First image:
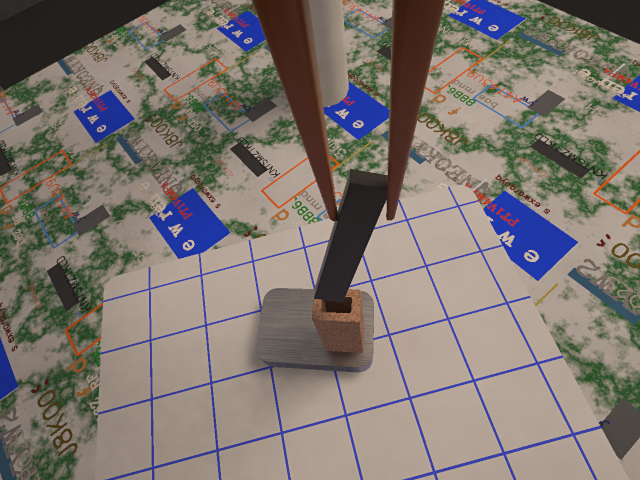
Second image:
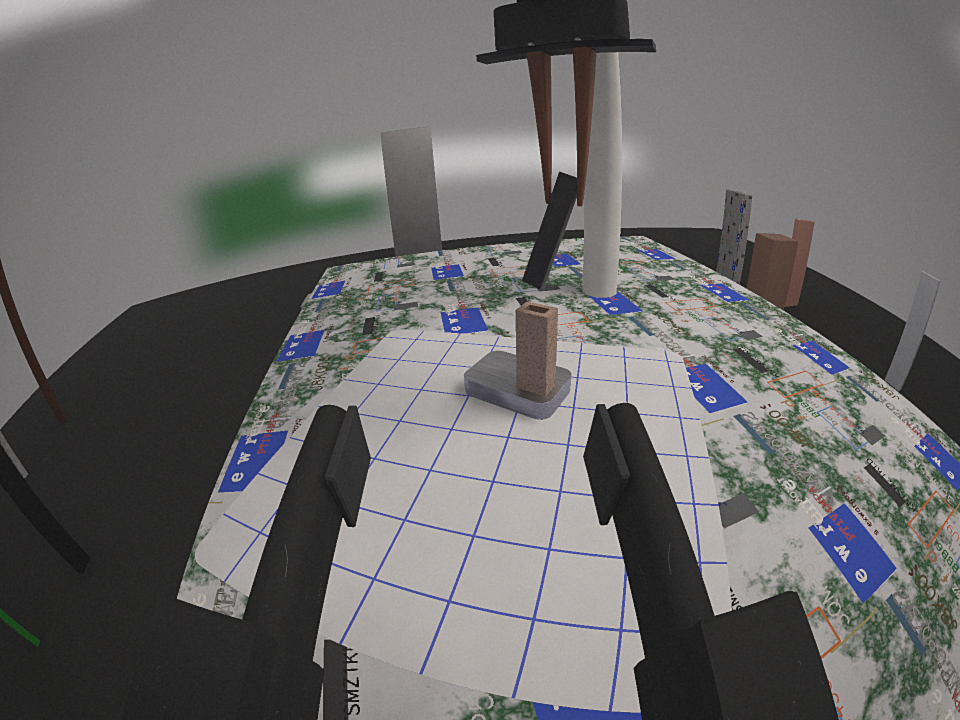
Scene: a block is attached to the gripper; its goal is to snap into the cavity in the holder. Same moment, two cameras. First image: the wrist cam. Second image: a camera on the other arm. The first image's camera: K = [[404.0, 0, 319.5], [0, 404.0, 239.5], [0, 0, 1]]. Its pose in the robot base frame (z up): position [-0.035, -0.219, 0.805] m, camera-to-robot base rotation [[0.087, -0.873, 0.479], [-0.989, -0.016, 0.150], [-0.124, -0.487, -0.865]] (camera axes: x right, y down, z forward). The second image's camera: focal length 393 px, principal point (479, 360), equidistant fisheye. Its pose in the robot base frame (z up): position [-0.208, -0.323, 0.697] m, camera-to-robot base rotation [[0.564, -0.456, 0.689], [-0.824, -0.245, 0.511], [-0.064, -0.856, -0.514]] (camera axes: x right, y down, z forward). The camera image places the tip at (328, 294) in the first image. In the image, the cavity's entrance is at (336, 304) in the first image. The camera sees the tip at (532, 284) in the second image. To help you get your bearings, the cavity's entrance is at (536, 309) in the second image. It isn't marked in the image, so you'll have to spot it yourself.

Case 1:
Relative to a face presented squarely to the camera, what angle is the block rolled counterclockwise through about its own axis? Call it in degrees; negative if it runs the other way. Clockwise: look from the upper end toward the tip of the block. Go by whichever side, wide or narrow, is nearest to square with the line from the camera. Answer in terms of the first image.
14.3

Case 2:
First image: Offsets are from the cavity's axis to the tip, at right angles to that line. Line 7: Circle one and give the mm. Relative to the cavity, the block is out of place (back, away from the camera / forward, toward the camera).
Forward, toward the camera, 1 mm

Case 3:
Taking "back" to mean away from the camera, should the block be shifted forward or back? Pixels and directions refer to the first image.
back

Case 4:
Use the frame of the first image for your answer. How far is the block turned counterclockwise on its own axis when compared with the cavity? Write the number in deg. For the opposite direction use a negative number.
1.3

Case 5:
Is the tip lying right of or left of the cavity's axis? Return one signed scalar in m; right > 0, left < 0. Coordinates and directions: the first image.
-0.003

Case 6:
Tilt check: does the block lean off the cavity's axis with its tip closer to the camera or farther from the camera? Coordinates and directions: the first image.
Closer

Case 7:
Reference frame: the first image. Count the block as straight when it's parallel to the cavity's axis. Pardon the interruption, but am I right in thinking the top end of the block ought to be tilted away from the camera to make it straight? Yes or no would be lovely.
No

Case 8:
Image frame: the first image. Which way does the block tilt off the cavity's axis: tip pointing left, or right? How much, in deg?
Left, 18.6 degrees

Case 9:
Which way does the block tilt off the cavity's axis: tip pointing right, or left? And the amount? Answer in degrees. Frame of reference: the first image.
Left, 18.6 degrees
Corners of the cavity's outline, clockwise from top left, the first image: (322, 295), (352, 296), (351, 313), (320, 312)
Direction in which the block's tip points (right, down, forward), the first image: [-0.17, 0.62, 0.76]
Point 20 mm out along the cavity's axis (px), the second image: (536, 285)
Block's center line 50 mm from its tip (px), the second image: (554, 224)
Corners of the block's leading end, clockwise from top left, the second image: (521, 280), (526, 279), (544, 288), (539, 289)
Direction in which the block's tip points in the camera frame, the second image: [-0.27, 0.83, 0.49]
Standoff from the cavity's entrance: 0.021 m
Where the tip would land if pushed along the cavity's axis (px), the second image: (533, 309)
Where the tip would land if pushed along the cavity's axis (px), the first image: (332, 307)
